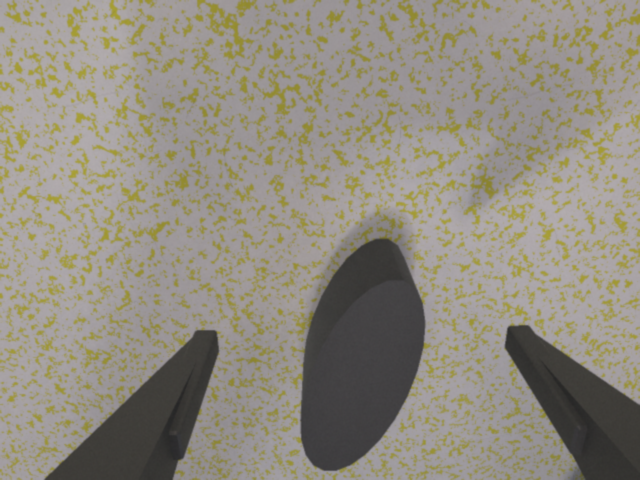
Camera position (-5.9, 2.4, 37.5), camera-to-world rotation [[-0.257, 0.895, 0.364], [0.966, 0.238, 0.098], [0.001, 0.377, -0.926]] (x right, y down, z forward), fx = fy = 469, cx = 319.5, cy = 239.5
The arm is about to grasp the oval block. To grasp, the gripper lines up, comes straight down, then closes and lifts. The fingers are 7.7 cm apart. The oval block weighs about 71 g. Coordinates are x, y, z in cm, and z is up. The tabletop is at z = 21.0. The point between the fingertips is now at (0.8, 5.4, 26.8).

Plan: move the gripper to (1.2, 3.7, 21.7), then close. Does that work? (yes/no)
no

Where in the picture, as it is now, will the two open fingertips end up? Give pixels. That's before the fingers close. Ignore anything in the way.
(199, 261) and (408, 258)

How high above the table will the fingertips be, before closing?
0.7 cm

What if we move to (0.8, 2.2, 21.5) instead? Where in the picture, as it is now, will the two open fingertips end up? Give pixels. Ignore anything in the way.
(163, 239) and (372, 235)
